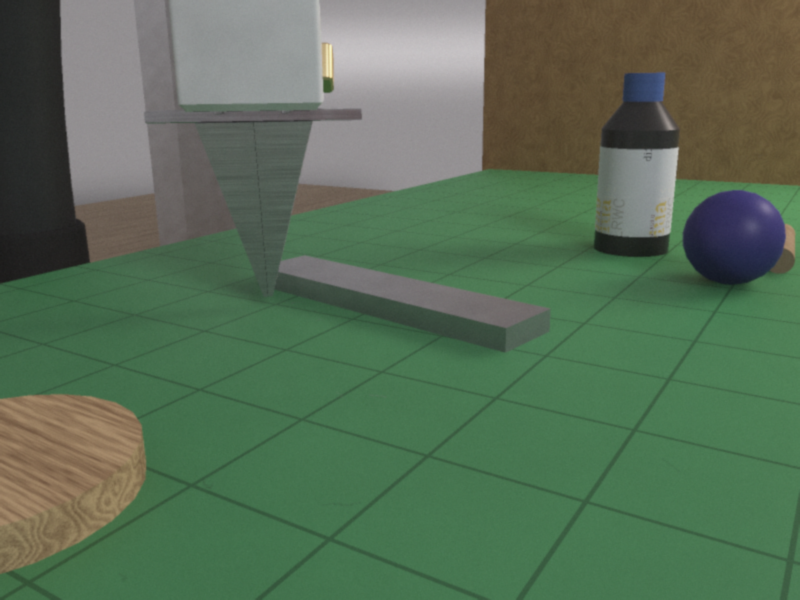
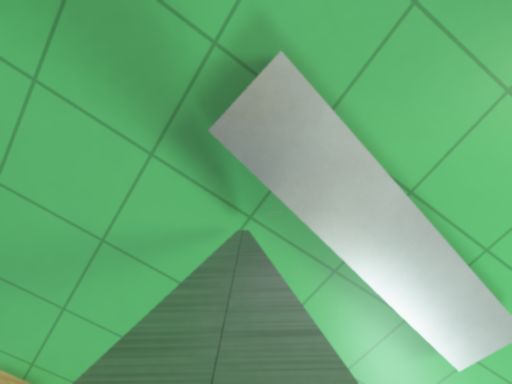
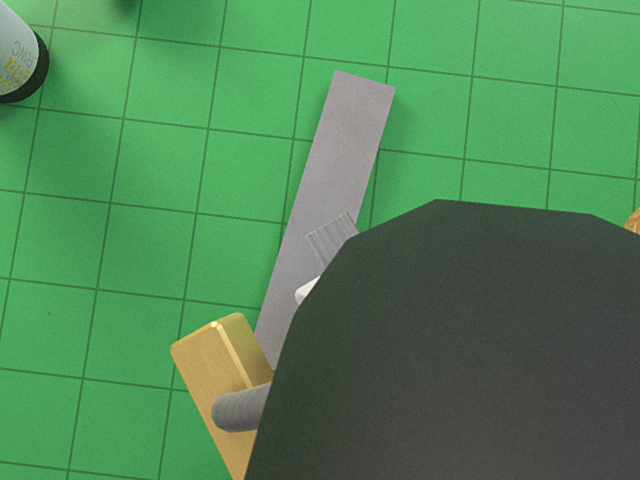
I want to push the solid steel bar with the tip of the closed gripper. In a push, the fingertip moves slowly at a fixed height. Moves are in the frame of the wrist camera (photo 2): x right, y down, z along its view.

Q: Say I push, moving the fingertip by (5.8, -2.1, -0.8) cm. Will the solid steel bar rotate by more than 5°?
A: Yes
